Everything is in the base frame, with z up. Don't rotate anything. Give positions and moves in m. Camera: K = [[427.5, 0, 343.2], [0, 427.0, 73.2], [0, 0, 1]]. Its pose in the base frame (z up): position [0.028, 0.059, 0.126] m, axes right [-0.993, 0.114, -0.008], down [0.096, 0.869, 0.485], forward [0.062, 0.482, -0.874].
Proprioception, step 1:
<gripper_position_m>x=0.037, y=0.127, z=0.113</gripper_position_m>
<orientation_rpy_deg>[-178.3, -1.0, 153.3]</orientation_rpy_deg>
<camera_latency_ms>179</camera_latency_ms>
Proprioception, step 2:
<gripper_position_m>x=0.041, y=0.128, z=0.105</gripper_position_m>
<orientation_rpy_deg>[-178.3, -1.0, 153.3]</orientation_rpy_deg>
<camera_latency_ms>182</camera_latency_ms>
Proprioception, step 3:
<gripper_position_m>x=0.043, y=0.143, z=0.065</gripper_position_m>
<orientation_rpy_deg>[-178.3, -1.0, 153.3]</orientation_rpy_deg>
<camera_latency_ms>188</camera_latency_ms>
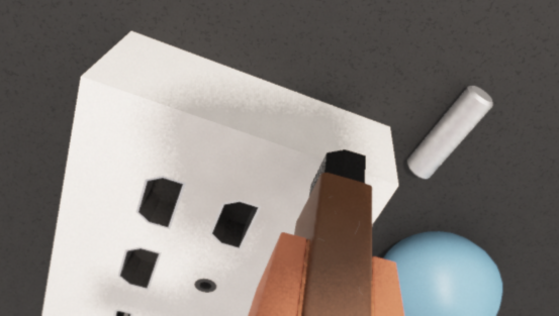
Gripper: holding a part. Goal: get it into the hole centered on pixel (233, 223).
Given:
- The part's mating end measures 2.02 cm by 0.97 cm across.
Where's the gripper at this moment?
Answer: x=0.043, y=0.143, z=0.065

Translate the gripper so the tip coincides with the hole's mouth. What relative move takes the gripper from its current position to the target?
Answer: x=0.036, y=0.025, z=-0.008

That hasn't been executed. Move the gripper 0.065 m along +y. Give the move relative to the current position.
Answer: x=0.000, y=0.065, z=0.000
